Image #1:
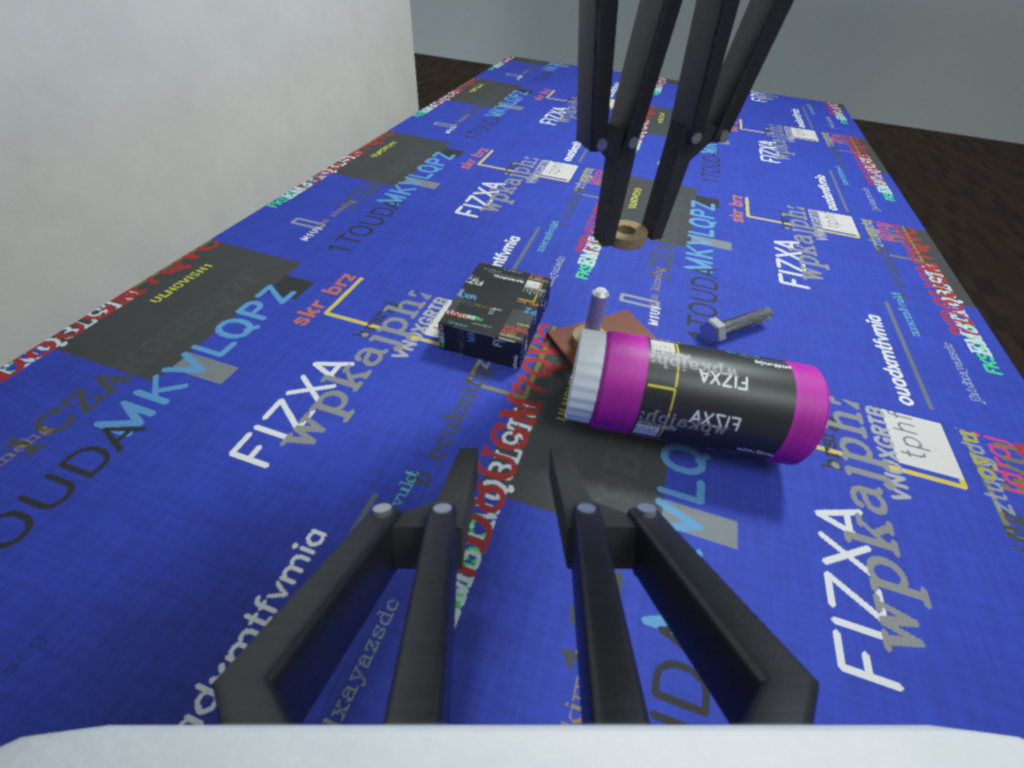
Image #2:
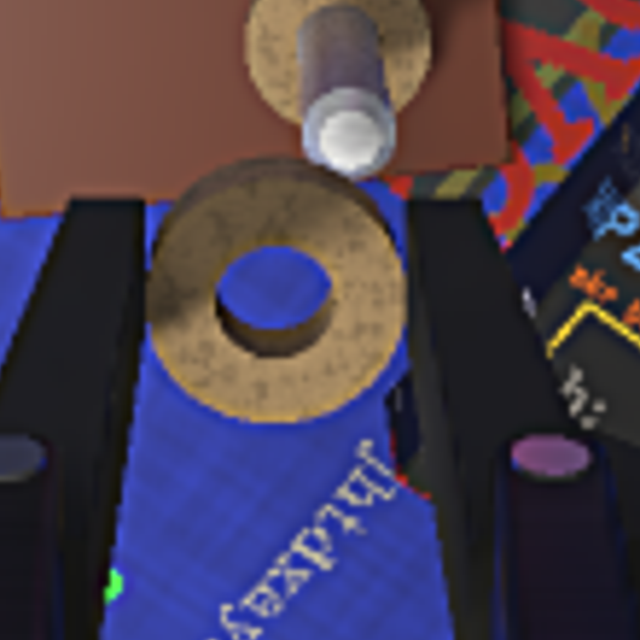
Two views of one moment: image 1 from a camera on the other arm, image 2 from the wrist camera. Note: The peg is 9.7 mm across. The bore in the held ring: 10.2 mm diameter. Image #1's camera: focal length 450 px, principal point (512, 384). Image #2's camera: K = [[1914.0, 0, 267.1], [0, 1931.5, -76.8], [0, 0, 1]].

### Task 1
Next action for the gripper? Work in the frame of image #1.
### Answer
Shift the held ring 5.4 mm left and 6.0 mm towards the camera. Then push it straight on.

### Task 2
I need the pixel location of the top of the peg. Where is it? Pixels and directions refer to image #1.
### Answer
(601, 290)

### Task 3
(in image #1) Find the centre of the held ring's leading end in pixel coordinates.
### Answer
(624, 239)

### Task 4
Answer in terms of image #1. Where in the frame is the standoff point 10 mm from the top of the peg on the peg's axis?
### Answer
(604, 275)

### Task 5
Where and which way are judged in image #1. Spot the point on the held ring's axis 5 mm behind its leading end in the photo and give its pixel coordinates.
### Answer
(626, 231)

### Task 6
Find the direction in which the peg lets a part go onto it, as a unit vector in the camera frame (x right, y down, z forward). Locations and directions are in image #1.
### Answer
[-0.06, 0.68, 0.73]

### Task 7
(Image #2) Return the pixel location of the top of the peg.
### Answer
(350, 140)

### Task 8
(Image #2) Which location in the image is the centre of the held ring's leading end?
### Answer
(273, 274)

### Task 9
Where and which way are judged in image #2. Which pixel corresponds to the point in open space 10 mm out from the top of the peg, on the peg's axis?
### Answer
(354, 175)

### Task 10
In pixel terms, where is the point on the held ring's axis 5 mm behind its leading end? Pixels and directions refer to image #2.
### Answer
(275, 299)

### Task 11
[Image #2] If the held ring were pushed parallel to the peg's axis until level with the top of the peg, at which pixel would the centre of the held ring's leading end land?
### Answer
(272, 156)

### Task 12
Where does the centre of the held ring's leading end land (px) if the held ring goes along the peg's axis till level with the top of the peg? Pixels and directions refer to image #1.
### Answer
(612, 286)

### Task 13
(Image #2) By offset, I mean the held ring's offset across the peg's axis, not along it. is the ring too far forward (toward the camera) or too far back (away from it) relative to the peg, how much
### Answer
too far back, 1.2 mm

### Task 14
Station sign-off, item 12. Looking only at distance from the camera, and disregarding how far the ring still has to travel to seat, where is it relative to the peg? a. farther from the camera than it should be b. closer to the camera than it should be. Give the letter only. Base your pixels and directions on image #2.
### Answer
a
